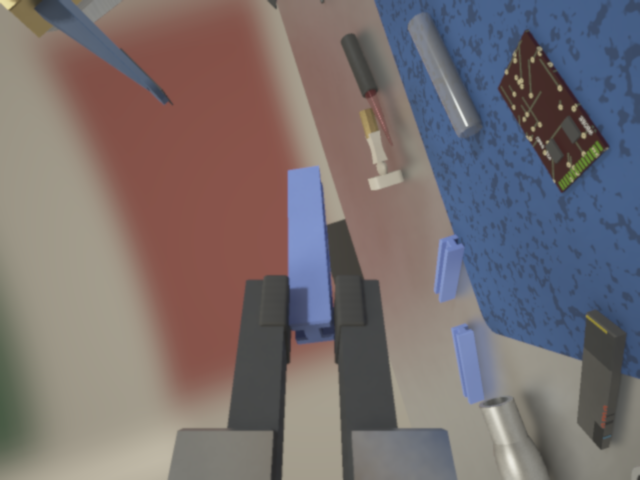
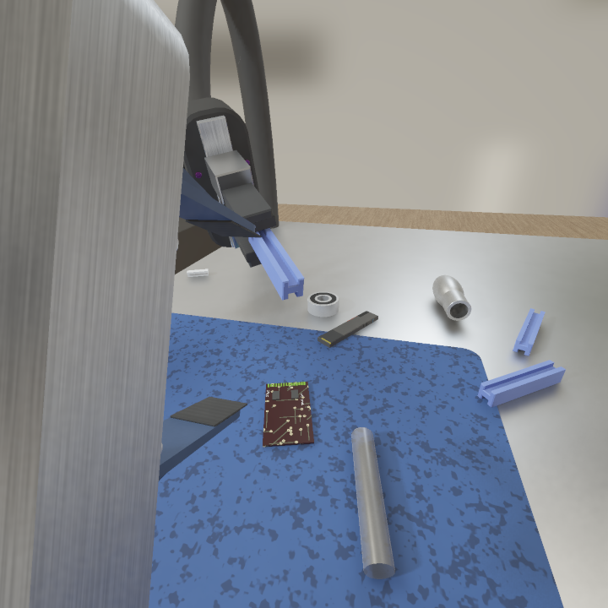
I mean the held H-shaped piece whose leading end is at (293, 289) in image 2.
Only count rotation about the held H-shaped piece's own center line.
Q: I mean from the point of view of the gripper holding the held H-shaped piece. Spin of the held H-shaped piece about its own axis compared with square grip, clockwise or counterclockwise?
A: counterclockwise
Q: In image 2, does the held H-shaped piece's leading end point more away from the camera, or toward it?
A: toward
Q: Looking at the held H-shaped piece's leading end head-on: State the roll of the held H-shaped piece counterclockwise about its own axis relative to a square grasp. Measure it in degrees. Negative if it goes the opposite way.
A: -9.7
